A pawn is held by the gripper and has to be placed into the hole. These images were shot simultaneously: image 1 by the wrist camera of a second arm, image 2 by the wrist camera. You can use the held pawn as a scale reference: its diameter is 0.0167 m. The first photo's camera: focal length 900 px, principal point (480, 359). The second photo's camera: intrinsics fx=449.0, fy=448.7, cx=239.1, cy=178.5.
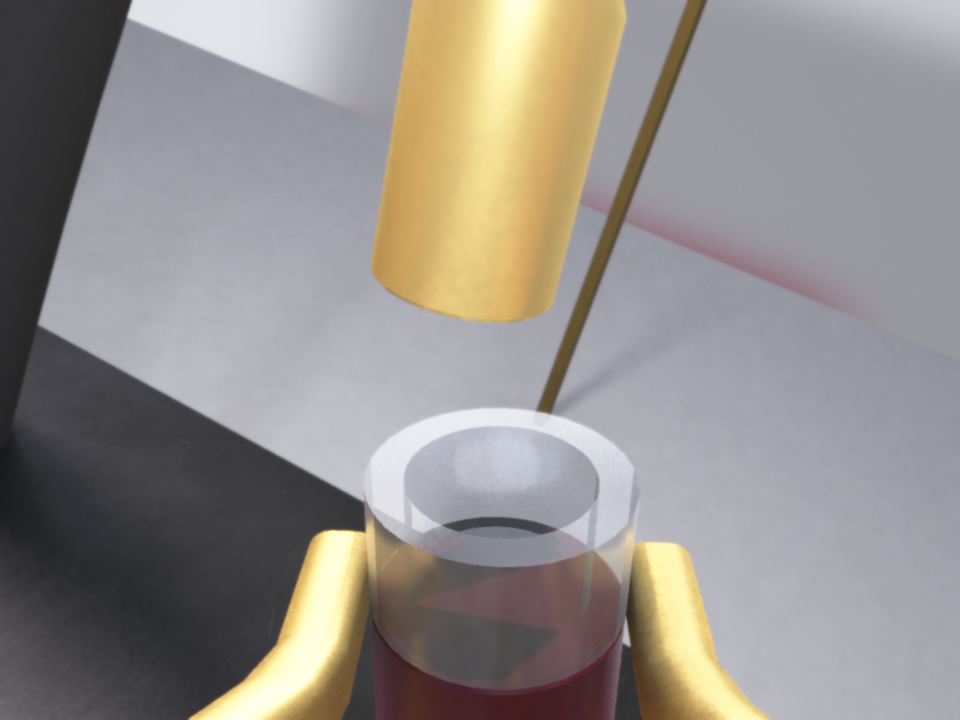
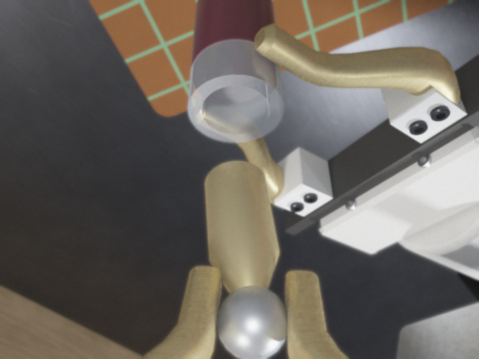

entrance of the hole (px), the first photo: (501, 476)
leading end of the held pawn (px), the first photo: (461, 285)
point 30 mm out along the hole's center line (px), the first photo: (510, 195)
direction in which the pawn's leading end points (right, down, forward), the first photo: [-0.20, 0.88, 0.42]
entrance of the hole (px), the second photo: (235, 111)
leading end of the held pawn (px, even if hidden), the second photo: (235, 182)
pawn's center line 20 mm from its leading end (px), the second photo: (242, 239)
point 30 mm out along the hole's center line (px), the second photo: (236, 195)
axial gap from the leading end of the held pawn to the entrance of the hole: 22.3 mm
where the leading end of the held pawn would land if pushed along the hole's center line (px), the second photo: (234, 122)
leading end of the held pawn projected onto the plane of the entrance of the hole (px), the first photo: (460, 489)
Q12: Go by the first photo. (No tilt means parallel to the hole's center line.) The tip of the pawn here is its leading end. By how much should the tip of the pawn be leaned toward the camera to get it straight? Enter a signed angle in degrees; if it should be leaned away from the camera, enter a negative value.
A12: -2°
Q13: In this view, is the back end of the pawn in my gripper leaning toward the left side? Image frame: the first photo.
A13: No
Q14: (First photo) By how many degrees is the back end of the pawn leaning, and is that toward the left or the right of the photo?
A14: 11°, toward the right.
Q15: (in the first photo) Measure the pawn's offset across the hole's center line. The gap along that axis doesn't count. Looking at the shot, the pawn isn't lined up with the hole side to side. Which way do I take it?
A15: Right
